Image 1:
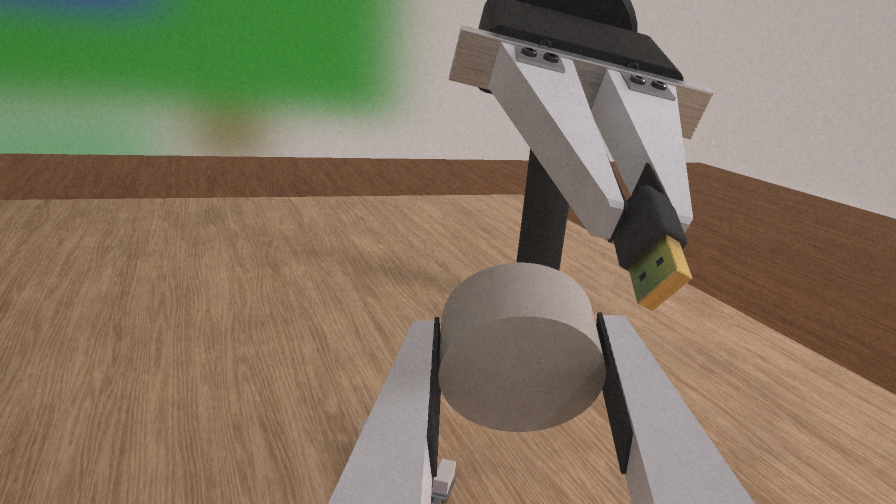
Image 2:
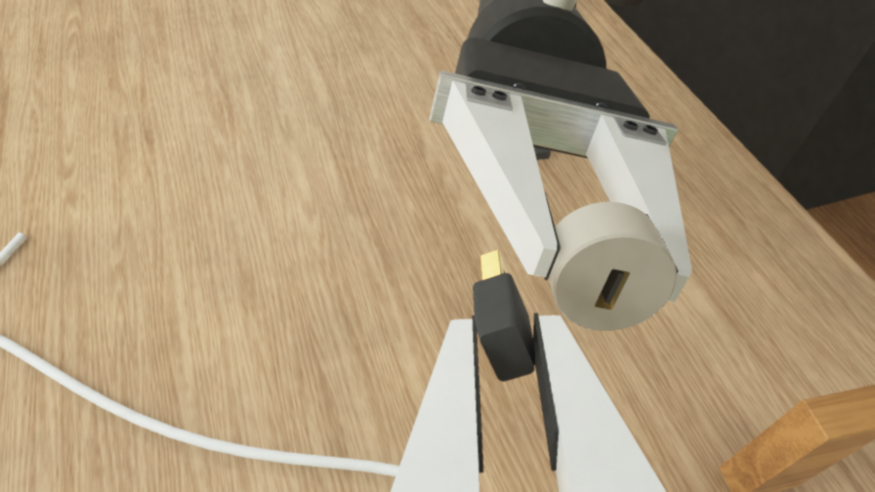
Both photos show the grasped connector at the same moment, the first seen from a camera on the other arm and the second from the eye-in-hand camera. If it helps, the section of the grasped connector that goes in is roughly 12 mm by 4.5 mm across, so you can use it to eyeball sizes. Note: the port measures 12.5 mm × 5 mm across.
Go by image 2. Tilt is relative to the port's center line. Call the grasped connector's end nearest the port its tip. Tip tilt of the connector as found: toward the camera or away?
As found, the tip is tilted 4° away from the camera.
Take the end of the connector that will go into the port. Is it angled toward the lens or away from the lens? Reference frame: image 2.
Away from the lens
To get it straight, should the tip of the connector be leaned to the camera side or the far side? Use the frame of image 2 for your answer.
Lean it 4° to the camera side.
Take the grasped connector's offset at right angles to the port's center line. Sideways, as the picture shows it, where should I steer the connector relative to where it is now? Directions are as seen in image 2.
Further right
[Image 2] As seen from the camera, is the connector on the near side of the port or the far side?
near
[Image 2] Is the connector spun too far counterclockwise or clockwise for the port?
Counterclockwise
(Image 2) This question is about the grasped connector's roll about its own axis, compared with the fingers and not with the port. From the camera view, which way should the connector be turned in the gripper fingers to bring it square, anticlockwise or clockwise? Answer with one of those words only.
clockwise
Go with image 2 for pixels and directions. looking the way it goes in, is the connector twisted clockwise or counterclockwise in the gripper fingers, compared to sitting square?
counterclockwise
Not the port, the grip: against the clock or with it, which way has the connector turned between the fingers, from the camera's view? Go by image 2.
against
